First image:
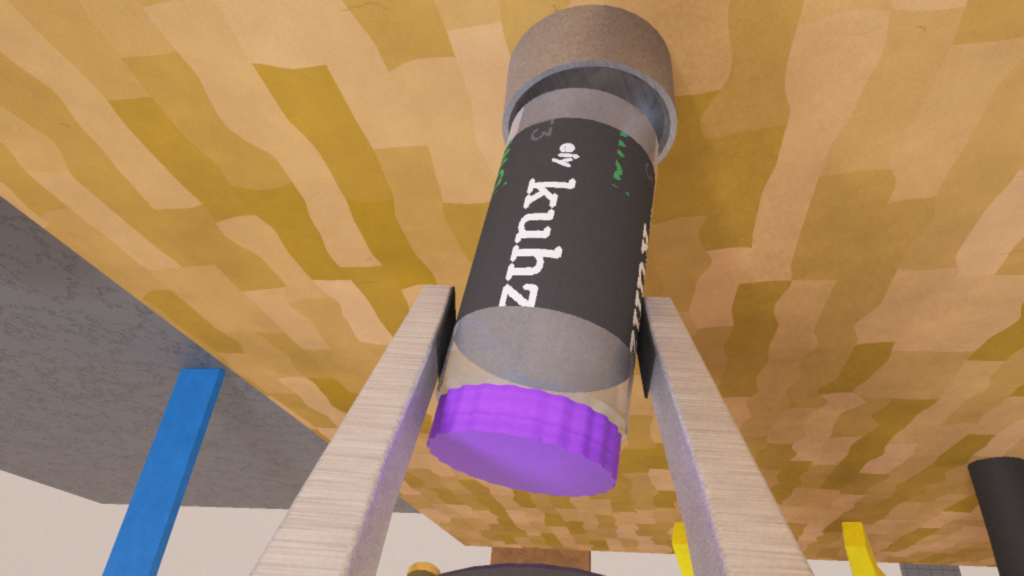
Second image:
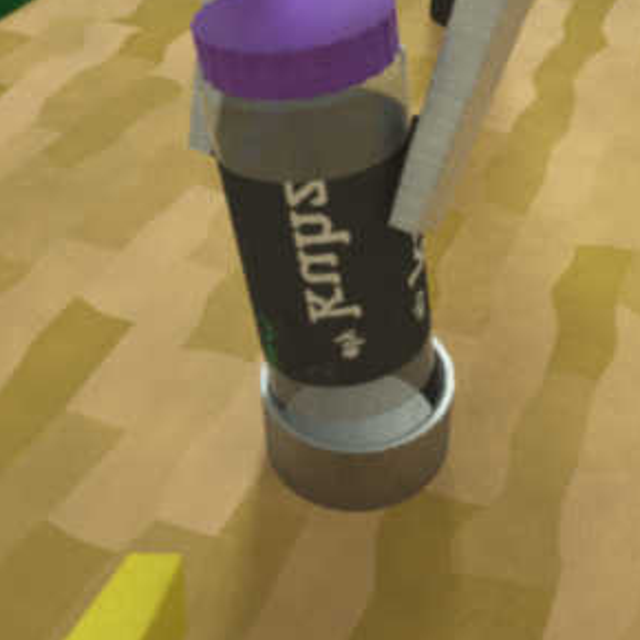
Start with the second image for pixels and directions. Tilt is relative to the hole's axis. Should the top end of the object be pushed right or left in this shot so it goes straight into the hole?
Right.
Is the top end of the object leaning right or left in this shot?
Left.
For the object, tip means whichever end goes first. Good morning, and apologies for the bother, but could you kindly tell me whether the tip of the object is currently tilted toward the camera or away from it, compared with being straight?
Toward
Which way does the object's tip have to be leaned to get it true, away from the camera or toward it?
Away
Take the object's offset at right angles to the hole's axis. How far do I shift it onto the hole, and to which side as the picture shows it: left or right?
2 mm to the right
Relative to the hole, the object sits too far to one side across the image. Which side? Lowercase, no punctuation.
left
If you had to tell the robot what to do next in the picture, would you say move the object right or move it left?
I'd say move it right.
